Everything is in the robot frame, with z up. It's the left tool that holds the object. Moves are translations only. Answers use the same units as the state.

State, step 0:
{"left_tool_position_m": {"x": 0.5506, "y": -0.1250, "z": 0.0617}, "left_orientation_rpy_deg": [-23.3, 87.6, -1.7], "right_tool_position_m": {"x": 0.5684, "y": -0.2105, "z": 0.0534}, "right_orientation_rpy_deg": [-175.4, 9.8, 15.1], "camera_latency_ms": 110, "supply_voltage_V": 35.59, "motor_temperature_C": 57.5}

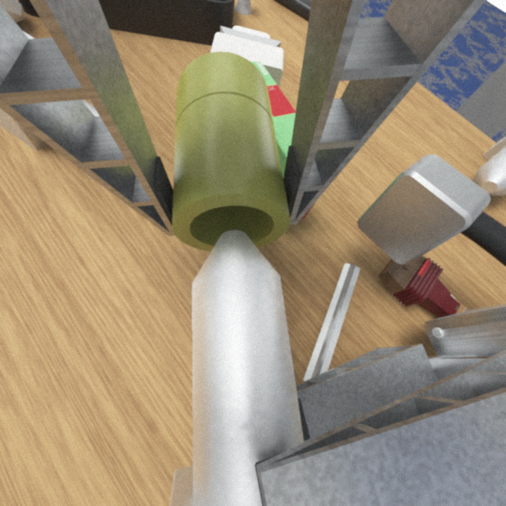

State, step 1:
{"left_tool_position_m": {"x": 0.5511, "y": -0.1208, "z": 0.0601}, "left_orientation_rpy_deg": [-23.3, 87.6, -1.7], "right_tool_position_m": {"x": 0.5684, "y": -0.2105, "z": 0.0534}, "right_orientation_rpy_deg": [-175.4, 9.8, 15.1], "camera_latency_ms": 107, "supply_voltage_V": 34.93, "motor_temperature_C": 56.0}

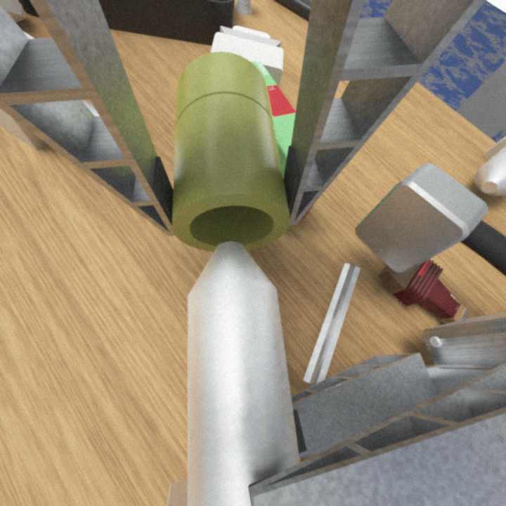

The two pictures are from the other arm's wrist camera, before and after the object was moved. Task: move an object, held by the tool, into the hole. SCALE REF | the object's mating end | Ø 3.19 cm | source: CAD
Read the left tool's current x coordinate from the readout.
0.5511 m

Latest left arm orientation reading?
[-23.3, 87.6, -1.7]

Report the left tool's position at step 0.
{"x": 0.5506, "y": -0.1250, "z": 0.0617}
